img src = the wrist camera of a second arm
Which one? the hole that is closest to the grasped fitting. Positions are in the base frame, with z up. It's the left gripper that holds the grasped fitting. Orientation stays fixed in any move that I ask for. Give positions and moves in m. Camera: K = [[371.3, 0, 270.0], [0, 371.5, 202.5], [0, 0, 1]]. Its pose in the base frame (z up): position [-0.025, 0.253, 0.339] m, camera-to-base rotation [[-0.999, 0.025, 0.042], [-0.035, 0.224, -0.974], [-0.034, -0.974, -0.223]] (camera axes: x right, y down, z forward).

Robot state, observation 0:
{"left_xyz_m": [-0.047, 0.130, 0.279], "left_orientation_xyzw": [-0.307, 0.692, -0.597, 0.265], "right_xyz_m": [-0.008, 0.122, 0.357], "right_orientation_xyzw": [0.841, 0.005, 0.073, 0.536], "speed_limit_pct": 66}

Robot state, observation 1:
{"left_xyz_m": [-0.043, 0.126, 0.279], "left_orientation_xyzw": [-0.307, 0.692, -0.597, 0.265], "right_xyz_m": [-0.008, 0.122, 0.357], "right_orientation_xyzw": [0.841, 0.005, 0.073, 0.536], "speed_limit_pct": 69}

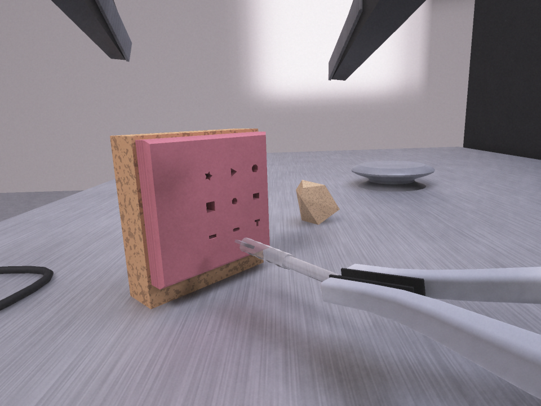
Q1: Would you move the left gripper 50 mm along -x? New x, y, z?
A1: [-0.093, 0.126, 0.279]
